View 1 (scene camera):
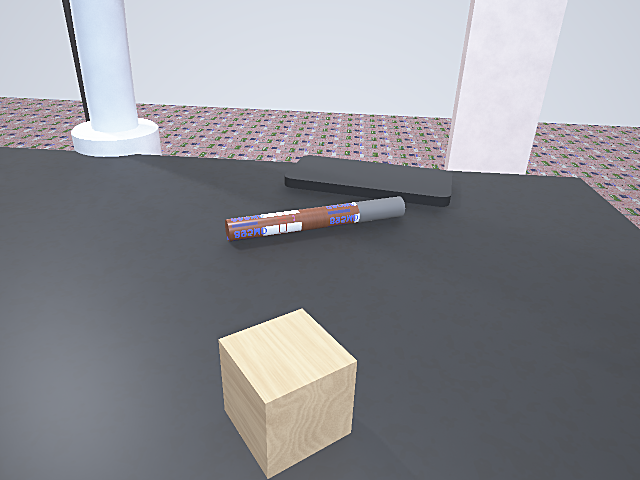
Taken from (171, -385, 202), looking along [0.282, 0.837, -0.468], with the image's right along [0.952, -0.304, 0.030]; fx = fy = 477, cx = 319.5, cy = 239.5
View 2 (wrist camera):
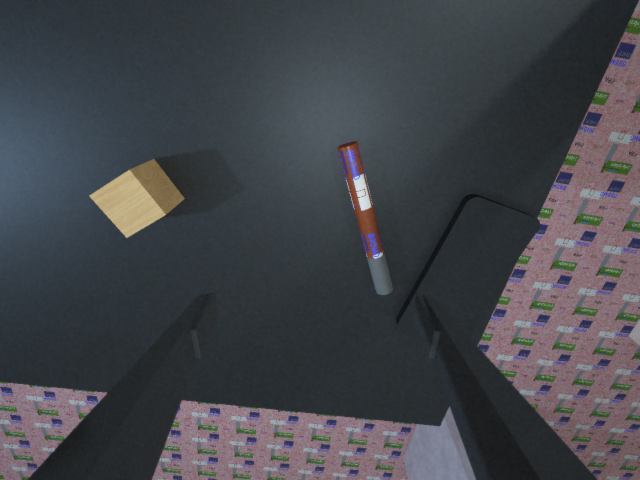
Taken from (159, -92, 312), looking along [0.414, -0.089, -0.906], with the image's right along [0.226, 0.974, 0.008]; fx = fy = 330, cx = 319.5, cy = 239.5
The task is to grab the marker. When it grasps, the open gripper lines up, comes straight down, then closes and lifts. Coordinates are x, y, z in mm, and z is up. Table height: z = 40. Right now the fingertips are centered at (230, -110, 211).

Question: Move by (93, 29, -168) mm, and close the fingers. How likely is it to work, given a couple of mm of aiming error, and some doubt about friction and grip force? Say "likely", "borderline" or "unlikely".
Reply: likely

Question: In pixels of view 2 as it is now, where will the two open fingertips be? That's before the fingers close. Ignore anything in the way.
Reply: (330, 270) and (408, 270)

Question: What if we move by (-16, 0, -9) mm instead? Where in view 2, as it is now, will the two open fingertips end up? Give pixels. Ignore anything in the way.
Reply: (208, 256) and (403, 257)

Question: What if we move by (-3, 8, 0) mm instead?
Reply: (235, 292) and (435, 293)
